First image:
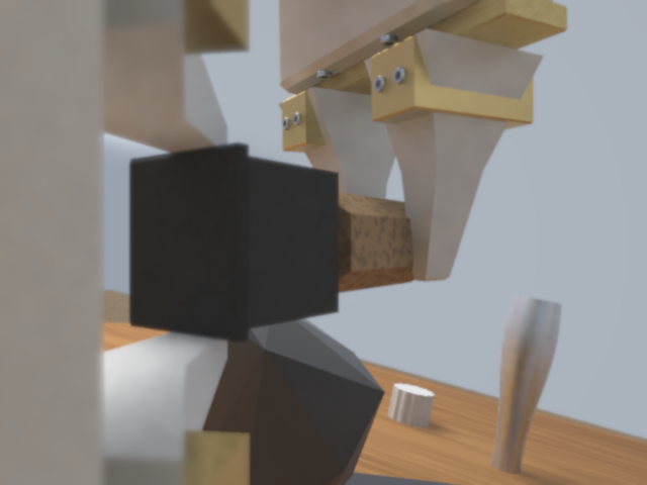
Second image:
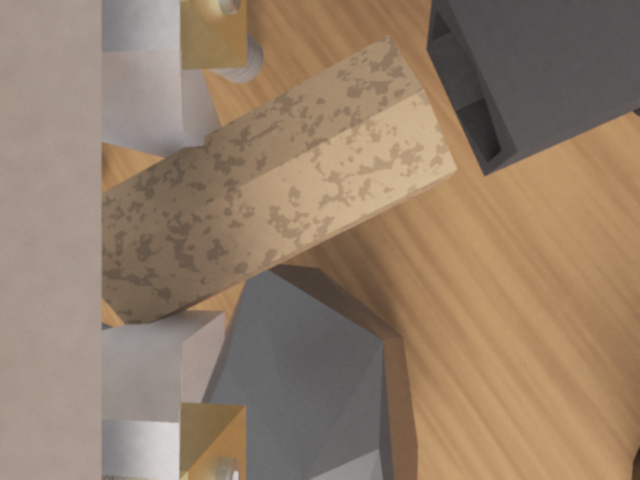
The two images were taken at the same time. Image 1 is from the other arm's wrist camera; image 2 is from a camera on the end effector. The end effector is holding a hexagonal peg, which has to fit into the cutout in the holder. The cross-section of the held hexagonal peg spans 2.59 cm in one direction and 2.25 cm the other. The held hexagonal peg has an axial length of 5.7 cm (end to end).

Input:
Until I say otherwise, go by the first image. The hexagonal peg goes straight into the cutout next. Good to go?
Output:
Not yet. Tilt the hexagonal peg's rear end 2° to the near side, pivoting on its tip. Then push it straight in.
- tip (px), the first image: (310, 242)
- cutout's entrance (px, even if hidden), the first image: (291, 242)
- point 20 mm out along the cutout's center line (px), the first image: (340, 242)
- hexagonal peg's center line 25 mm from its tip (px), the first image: (362, 242)
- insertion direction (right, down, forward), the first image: [-0.59, 0.00, -0.81]
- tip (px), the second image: (421, 111)
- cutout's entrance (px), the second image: (463, 91)
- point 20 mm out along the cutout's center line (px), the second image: (347, 146)
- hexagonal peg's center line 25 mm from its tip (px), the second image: (283, 183)
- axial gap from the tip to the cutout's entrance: 7.2 mm
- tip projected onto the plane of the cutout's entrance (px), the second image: (463, 91)
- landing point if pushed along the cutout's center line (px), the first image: (291, 242)
